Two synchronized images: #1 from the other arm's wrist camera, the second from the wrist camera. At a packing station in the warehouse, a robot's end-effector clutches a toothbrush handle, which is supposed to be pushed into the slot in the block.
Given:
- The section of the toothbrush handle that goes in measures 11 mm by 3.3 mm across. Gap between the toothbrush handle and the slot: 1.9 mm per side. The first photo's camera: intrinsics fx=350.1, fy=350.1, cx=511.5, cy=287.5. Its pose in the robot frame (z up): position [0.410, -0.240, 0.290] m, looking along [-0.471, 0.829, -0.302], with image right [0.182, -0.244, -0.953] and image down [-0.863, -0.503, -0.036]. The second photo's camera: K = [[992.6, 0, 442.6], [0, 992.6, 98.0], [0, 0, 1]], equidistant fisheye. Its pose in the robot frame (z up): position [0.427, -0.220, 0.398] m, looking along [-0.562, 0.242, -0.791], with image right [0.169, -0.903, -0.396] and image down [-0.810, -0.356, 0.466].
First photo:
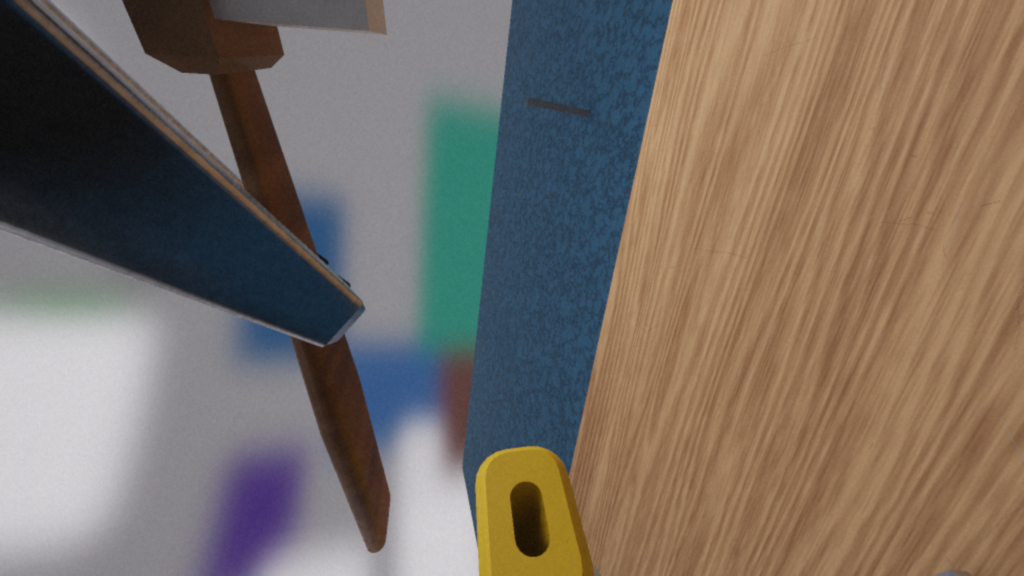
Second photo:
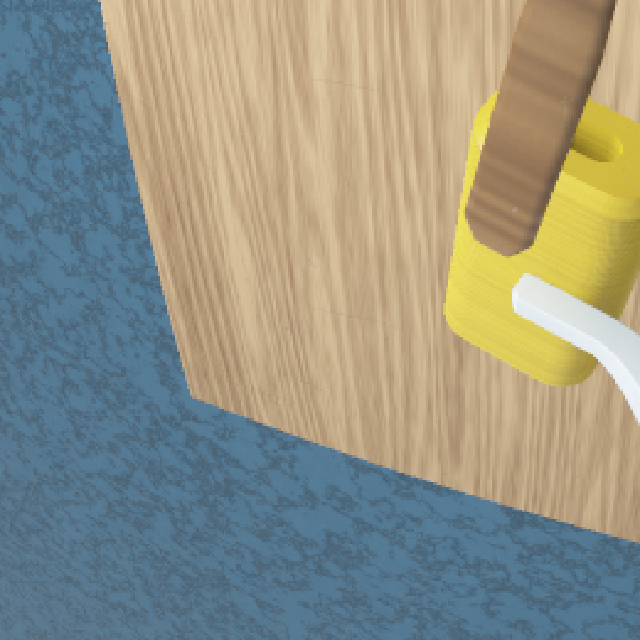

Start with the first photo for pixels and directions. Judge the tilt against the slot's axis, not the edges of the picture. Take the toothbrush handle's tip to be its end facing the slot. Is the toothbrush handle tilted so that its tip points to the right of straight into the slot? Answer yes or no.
no
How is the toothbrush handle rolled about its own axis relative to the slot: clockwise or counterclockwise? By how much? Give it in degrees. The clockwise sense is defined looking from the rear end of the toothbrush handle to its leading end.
2° counterclockwise
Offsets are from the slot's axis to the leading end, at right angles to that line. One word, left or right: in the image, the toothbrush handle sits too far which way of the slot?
left
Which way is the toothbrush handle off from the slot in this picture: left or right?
left
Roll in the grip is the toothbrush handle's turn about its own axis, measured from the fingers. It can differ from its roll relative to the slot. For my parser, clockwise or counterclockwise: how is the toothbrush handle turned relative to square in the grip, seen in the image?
clockwise
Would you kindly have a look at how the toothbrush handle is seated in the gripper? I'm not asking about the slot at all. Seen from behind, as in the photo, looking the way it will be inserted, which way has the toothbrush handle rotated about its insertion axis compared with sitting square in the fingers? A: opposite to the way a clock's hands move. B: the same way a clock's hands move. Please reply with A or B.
B
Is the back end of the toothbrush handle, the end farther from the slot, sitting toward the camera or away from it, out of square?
Toward the camera
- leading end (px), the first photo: (382, 528)
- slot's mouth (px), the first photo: (529, 516)
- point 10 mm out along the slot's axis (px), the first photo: (529, 490)
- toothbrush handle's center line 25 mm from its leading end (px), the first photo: (359, 459)
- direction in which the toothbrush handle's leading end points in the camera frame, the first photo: [-0.06, 0.83, 0.56]
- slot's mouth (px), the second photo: (581, 135)
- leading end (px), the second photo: (493, 244)
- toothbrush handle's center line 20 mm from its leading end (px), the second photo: (524, 150)
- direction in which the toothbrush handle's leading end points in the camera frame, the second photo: [-0.17, 0.71, 0.68]
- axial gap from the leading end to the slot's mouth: 0.3 cm
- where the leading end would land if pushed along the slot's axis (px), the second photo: (490, 256)
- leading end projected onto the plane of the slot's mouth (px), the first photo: (385, 536)
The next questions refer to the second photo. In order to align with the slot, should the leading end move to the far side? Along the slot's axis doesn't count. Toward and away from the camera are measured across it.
yes
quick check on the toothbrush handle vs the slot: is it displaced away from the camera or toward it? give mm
toward the camera, 28 mm
